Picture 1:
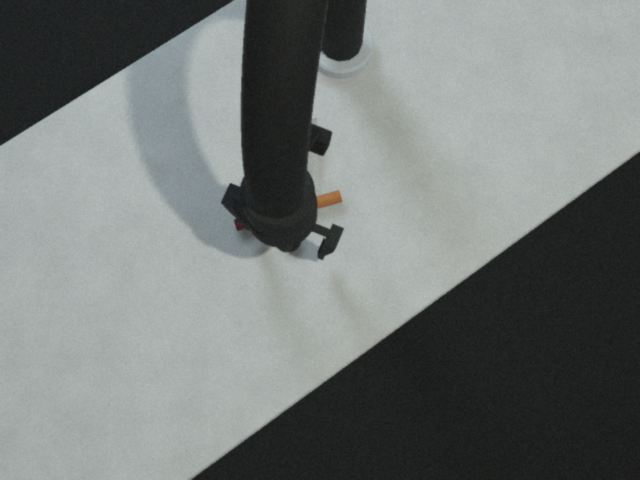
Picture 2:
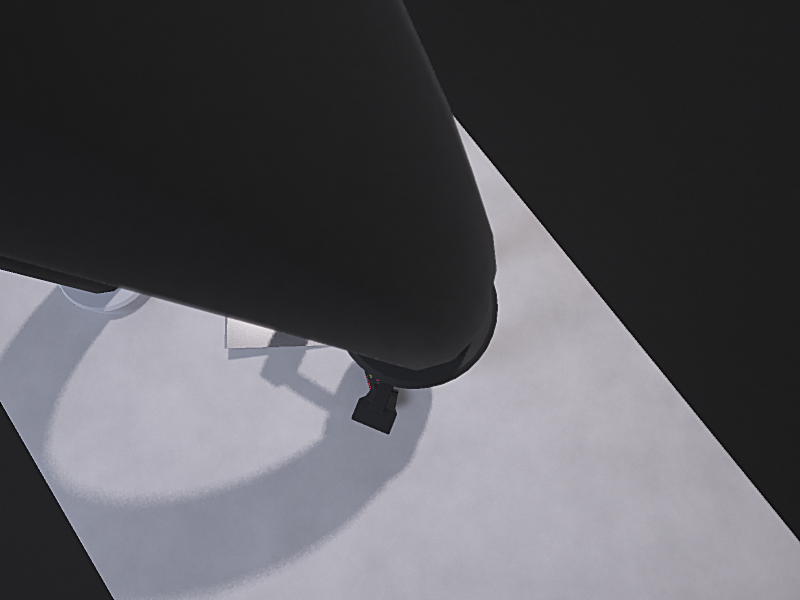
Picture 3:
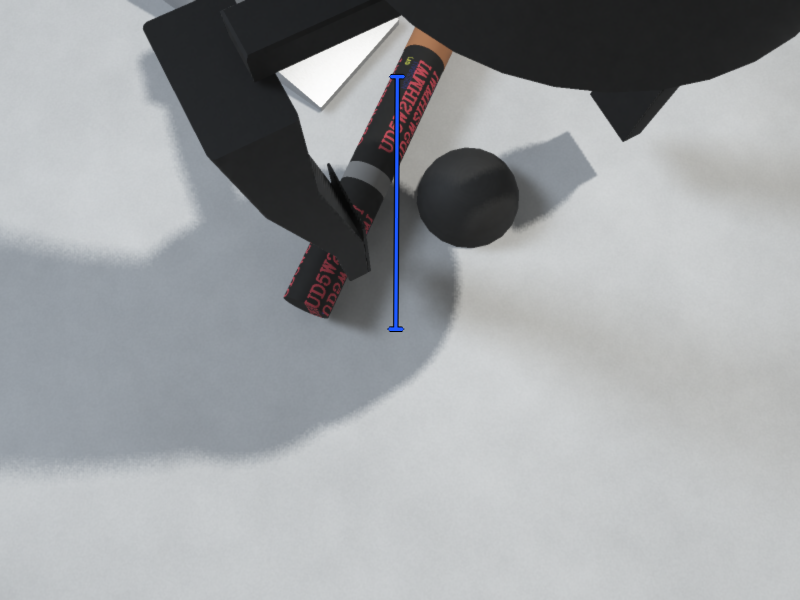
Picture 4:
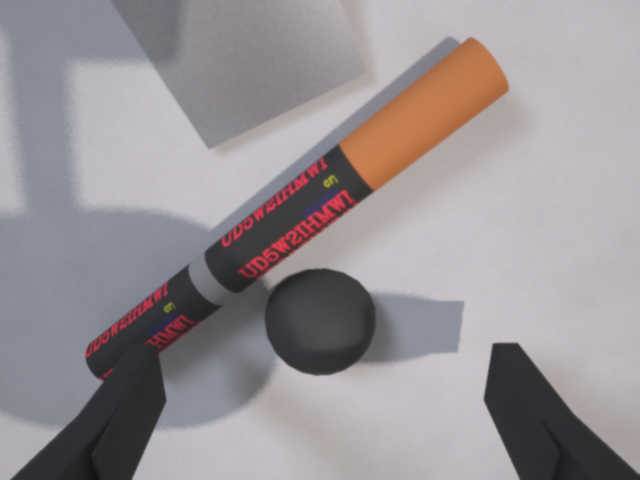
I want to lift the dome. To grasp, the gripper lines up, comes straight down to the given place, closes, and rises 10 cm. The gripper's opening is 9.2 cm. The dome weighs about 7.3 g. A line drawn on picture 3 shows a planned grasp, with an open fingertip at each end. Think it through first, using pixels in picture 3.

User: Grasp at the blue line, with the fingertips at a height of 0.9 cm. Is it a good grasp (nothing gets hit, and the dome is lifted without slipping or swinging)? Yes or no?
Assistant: Open fingertips: (395, 329) and (397, 76)
Way in: a finger hits the marker at (416, 64).
Answer: No
